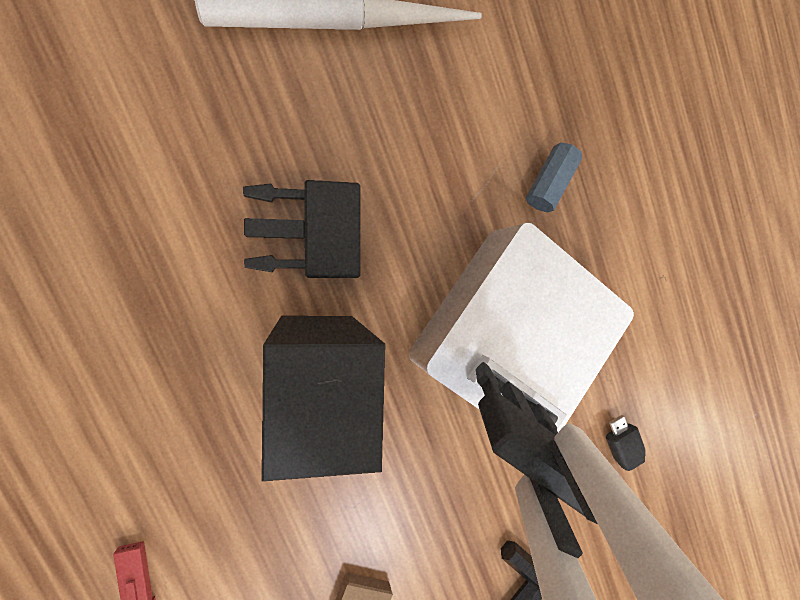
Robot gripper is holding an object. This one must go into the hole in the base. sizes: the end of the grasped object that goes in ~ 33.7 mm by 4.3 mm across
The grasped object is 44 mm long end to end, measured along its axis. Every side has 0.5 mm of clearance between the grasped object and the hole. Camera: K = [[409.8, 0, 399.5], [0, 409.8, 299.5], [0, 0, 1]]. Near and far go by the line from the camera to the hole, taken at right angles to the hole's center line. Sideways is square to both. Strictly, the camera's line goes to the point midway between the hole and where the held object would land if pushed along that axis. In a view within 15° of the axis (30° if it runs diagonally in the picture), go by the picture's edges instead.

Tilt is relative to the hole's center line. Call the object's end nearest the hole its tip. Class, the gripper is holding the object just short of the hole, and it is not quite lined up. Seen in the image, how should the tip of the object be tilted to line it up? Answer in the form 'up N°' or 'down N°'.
down 20°
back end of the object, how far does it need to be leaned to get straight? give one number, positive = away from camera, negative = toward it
+3°
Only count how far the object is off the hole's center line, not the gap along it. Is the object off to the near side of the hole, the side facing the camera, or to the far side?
near
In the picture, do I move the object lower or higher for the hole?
Move it lower in the picture.
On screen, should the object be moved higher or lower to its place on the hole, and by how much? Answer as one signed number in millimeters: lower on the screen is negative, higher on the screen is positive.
-1 mm
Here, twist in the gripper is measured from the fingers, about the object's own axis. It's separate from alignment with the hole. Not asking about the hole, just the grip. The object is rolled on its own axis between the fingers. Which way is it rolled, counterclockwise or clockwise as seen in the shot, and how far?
Clockwise, 10°
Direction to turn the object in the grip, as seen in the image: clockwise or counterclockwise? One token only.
counterclockwise
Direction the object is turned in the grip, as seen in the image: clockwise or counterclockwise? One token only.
clockwise
